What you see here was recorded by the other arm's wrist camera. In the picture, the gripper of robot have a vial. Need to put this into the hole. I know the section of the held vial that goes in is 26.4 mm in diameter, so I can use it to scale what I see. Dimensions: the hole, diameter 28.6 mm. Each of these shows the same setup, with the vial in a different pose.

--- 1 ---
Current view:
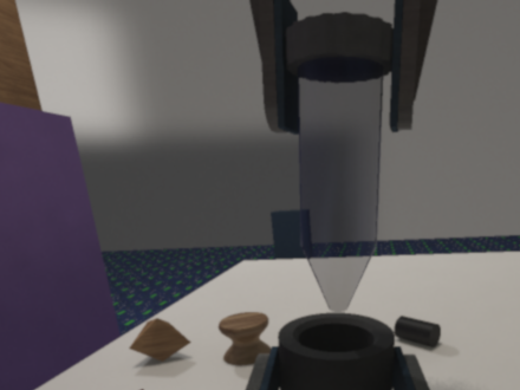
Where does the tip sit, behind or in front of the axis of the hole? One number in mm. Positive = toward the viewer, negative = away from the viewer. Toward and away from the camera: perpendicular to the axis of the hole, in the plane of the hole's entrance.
+0.9

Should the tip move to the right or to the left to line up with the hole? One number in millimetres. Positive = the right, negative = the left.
-0.6
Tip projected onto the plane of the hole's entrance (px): (337, 333)
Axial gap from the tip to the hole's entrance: 9.8 mm

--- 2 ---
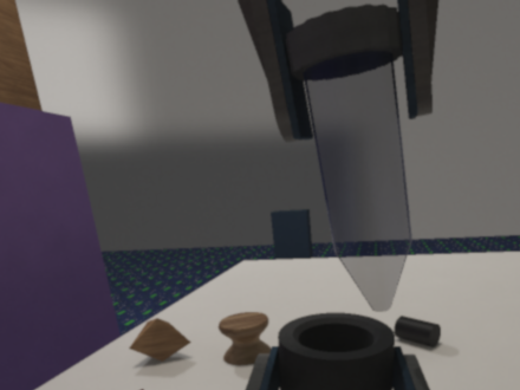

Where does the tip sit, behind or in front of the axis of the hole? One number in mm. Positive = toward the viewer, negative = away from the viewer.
+1.3

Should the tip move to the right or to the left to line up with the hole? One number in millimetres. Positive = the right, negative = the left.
-16.4
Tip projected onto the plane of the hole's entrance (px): (380, 335)
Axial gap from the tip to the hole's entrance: 10.7 mm

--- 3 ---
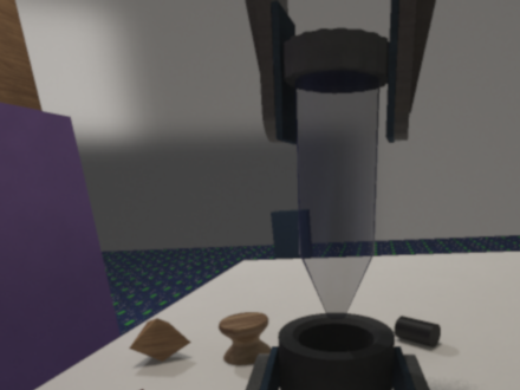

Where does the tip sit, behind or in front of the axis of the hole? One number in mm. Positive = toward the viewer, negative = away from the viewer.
0.0

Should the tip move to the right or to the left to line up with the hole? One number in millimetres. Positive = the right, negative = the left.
0.0
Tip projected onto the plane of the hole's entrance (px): (336, 332)
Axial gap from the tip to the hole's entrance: 6.6 mm
